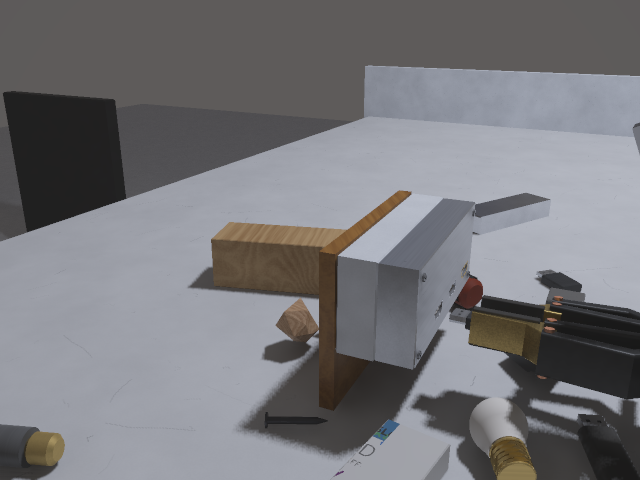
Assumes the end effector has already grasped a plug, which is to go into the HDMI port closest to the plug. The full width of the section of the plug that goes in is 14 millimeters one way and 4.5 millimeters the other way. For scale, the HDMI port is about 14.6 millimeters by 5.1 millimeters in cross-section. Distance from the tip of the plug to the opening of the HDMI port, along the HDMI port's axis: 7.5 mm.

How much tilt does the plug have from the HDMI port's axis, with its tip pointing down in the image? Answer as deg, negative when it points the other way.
-0.3

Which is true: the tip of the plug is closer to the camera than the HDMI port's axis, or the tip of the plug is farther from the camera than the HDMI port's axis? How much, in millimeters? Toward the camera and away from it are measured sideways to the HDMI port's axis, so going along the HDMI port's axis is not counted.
Can't tell exactly from this view: somewhere between 2 mm closer and 10 mm farther. I'd look again from closer, or from another side.

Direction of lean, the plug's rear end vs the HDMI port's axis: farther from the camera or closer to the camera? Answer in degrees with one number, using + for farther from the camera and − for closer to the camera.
-0.7
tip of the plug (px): (452, 315)
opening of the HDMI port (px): (438, 311)
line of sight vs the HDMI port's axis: 78.4 degrees
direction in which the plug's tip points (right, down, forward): [-0.90, -0.15, 0.41]
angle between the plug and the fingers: 0.8 degrees
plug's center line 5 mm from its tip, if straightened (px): (461, 317)
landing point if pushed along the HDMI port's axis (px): (438, 312)
